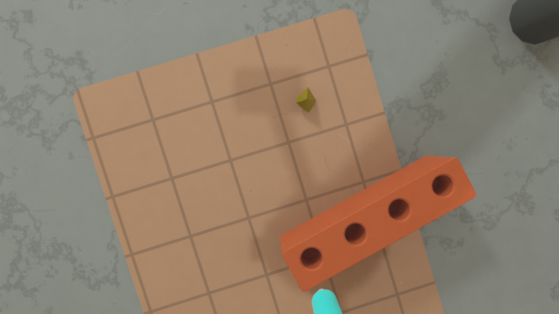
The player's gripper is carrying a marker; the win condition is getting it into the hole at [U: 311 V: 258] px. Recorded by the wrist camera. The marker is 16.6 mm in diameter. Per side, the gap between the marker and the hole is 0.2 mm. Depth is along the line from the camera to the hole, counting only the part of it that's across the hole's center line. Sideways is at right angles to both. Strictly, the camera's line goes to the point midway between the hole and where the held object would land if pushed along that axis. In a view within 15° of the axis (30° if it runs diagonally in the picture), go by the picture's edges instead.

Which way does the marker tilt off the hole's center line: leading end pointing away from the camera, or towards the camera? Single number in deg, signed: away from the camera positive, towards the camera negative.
1

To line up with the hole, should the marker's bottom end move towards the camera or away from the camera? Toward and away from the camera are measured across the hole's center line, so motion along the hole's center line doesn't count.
towards

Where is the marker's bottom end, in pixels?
(320, 289)

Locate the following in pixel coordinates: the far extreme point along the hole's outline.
(315, 268)

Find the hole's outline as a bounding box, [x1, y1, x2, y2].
[301, 248, 322, 269]

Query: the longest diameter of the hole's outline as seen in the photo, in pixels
22 px

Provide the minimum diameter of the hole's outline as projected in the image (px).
21 px

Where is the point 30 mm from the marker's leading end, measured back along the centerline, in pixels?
(326, 308)

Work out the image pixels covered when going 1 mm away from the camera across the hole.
1.3

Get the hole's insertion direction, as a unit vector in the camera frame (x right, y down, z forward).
[-0.04, -0.03, 1.00]

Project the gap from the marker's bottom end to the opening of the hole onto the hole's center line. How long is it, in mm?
22.5 mm

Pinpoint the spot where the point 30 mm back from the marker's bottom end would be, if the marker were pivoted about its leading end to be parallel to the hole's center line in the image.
(327, 308)

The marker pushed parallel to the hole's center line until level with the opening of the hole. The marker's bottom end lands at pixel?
(316, 277)

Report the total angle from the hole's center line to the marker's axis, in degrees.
2°
